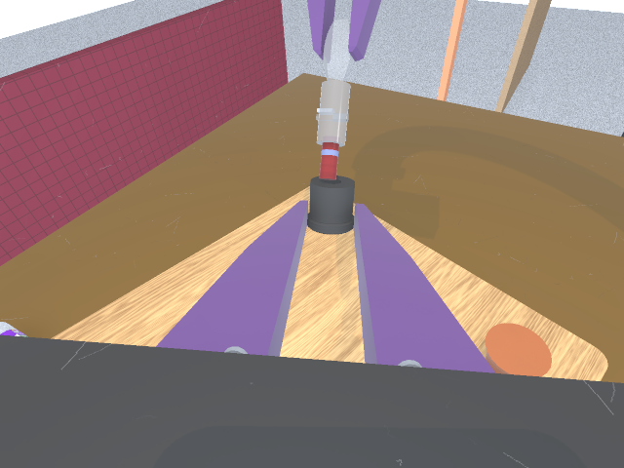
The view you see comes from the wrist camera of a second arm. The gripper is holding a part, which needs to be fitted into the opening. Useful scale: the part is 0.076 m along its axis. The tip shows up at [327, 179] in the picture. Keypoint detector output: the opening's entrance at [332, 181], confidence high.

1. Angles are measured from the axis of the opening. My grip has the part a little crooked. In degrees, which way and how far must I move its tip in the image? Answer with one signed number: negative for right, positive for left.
-2°
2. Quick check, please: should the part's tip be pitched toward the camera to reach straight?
No
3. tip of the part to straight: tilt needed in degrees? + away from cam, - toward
+22°
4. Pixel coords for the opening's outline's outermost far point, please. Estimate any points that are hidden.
[332, 178]
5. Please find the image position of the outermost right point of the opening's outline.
[341, 181]
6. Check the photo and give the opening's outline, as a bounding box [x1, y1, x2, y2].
[323, 178, 341, 184]
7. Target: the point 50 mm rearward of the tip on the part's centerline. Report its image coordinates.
[336, 76]
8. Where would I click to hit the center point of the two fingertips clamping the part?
[338, 57]
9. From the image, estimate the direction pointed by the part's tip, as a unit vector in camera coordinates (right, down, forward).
[-0.09, 0.99, 0.05]
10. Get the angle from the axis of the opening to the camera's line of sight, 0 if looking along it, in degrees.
73 degrees
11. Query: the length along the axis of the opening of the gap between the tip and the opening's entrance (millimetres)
2 mm
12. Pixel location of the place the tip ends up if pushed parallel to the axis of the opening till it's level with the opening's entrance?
[327, 182]
